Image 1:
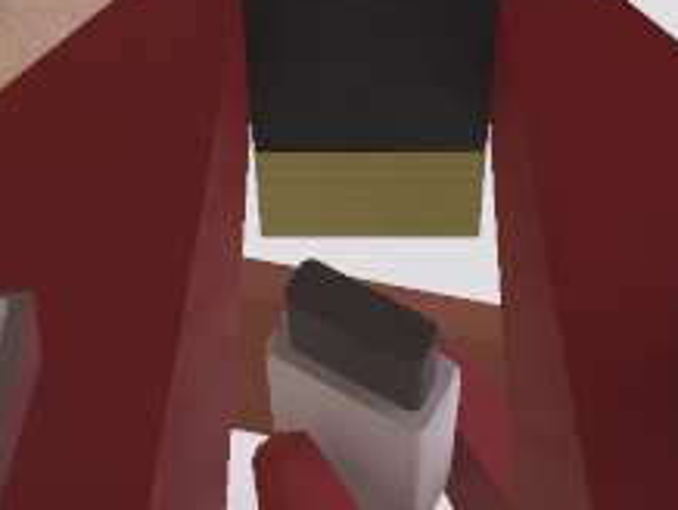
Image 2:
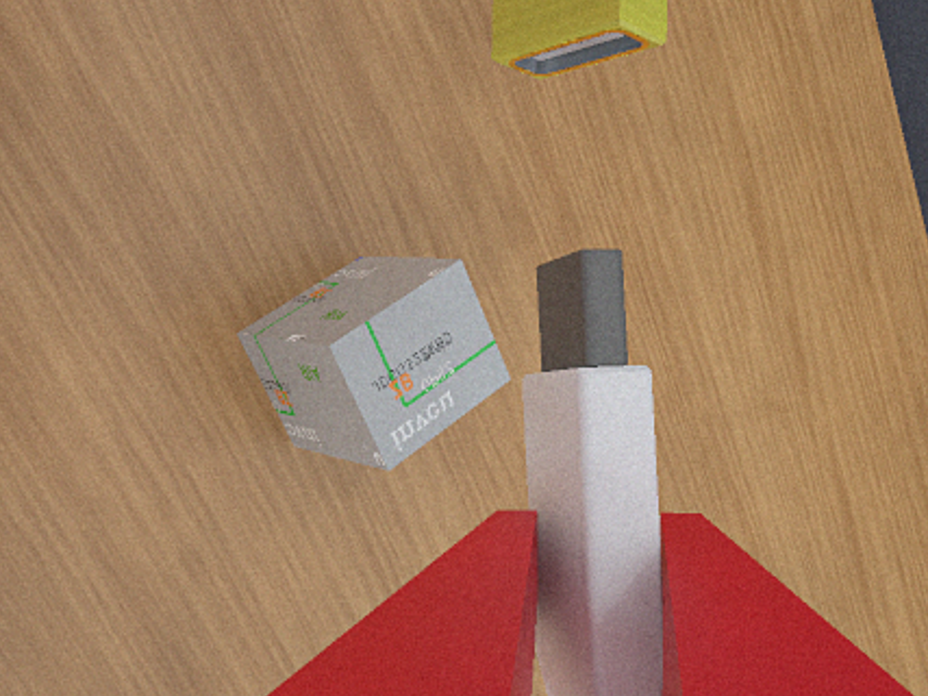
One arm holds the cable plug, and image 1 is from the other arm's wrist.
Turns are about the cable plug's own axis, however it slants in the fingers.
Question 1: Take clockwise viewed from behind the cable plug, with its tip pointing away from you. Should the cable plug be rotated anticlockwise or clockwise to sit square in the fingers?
anticlockwise
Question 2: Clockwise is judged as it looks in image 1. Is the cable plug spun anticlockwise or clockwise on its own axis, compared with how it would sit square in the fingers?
anticlockwise
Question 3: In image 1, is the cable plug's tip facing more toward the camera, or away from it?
toward
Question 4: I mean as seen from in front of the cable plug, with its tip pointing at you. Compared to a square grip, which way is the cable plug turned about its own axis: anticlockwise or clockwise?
anticlockwise
